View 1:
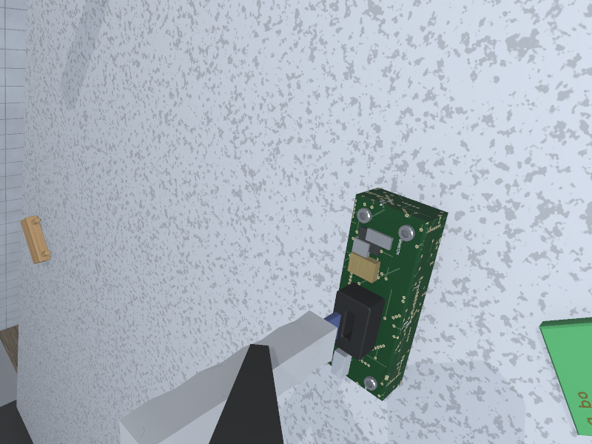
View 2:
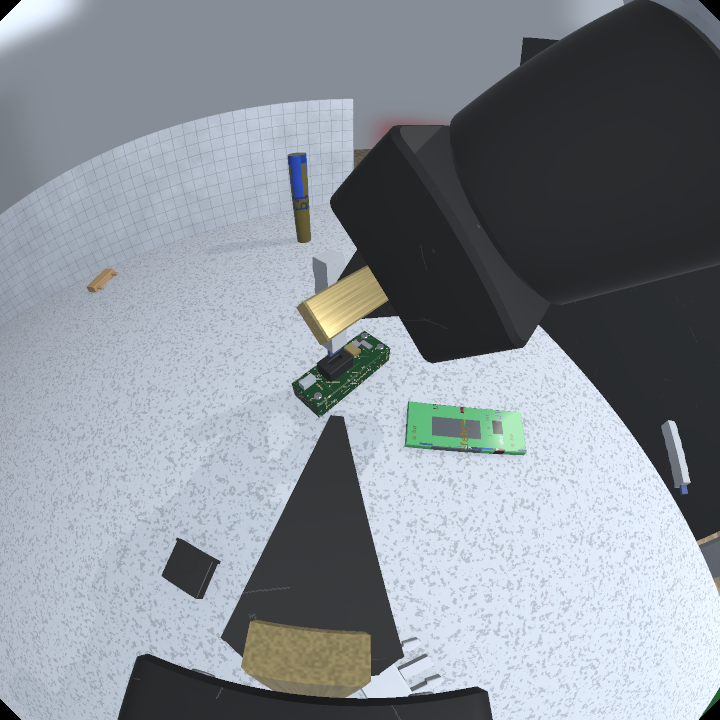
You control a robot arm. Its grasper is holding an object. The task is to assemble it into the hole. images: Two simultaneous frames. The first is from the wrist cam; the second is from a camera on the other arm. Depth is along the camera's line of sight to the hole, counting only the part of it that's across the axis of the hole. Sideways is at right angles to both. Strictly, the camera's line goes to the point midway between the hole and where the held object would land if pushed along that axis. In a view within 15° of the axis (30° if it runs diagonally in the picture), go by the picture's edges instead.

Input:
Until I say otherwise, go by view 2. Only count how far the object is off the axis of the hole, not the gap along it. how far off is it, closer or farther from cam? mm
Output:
farther, 2 mm

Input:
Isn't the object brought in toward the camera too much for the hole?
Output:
No

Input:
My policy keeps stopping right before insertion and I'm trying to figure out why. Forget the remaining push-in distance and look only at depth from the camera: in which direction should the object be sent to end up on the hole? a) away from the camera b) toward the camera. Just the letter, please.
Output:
b
